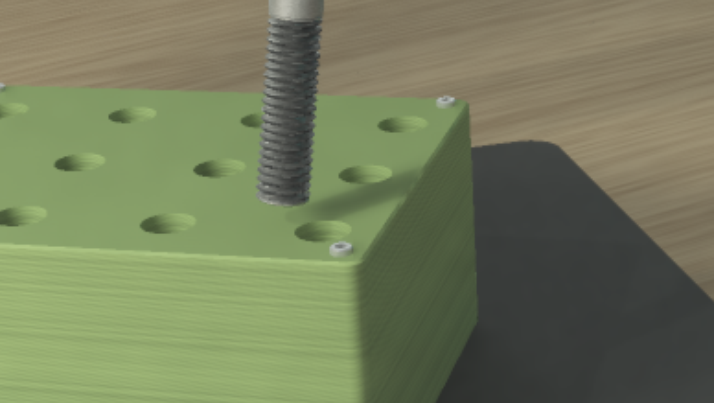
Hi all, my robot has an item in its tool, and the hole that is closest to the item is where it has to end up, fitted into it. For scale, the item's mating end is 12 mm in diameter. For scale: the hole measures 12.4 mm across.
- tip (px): [282, 199]
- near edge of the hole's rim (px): [324, 241]
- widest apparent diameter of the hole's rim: 57 px
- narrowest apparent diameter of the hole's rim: 21 px
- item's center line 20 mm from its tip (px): [289, 109]
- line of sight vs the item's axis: 73 degrees
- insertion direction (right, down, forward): [0.06, 0.95, 0.31]
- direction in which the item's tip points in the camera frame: [-0.07, 0.97, 0.24]
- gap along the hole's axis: 5.9 mm
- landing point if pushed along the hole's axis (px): [284, 224]

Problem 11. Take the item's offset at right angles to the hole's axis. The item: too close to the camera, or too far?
Too far

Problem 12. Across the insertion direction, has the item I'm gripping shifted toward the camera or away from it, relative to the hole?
It has shifted away from the camera.

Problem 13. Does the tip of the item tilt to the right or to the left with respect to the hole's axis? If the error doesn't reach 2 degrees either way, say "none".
left

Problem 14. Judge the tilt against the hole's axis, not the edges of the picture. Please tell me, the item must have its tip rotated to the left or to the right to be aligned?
To the right.
